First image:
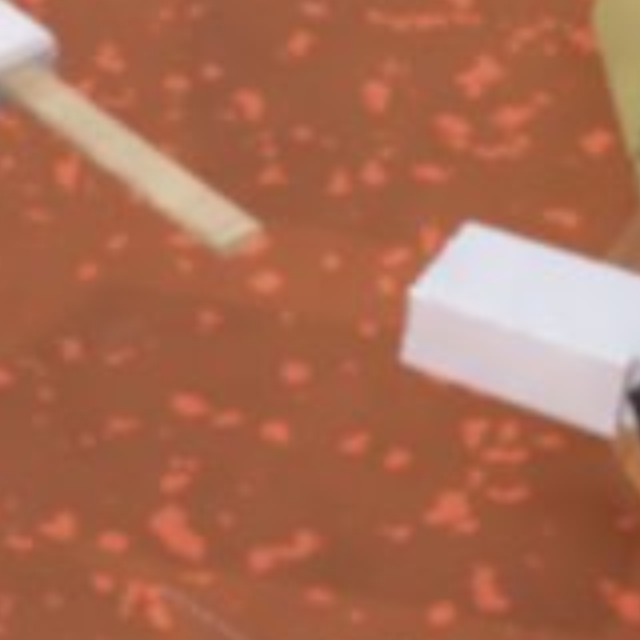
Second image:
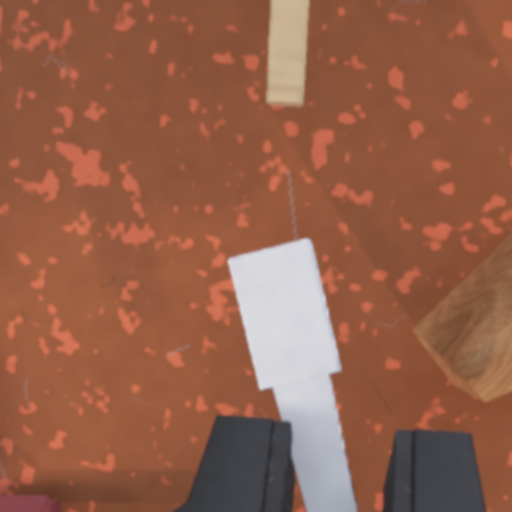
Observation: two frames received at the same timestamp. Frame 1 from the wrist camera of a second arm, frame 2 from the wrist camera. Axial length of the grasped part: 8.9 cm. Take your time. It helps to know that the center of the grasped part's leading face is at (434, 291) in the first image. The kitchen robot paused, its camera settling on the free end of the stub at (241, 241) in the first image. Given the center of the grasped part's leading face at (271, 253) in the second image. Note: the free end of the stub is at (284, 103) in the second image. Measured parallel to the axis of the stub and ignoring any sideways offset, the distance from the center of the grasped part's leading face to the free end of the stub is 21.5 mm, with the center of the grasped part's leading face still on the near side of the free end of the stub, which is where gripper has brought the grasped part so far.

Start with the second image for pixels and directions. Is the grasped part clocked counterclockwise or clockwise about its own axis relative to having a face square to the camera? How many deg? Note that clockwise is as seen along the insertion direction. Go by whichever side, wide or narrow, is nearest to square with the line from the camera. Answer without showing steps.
counterclockwise, 4°

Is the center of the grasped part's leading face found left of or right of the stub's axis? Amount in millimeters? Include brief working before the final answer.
Leading end at (271, 253), stub at (284, 103)
Gap along the axis ≈ 21.5 mm
Pushed straight on, it lands at (279, 83)
Its miss has a component of 5.8 px left
Scale that way ≈ 7.29 px/mm
Offset = 5.8 / 7.29 = 0.8 mm
So: left, 0.8 mm

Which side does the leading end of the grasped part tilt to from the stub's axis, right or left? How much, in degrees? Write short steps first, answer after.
Leading end at (271, 253)
30 mm back along its center line: (322, 463)
If it were straight, that would be at (261, 464)
The difference has a component of 59.0 px right
At about 6.86 px/mm, that's 59.0 / 6.86 = 8.6 mm
Its back end leans asin(8.6 / 30) = 17° that way, so its leading end points left
So: left, 17°

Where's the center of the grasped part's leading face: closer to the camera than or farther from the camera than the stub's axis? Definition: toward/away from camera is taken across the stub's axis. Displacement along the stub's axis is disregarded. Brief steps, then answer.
The second image: leading end at (271, 253), stub at (284, 103)
The first image: leading end at (434, 291), stub at (241, 241)
Let g be the gap along the axis, d the offset away from the second image's camera, and s the offset to the right in the second image
s ≈ -0.8 mm
In the second image it looks 18.4 mm out along the axis: 0.96 g + 0.27 d = 18.4
In the first image it looks -6.2 mm across the axis (down is positive): 0.75 d - 0.66 s = -6.2
Solving: g = 21.7 mm, d = -9.0 mm
So: closer

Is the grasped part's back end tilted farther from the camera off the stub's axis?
no

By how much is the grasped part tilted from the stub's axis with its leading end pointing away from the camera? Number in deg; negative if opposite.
7
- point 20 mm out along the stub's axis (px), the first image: (402, 359)
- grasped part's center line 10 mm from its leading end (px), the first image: (550, 330)
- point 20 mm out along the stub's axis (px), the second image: (277, 248)
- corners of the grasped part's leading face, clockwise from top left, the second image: (226, 258), (309, 237), (313, 249), (237, 268)
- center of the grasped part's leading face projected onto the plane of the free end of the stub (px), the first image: (254, 166)

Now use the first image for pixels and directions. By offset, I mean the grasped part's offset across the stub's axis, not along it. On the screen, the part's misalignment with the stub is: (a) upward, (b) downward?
(a) upward

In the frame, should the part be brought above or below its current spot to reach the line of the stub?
Below
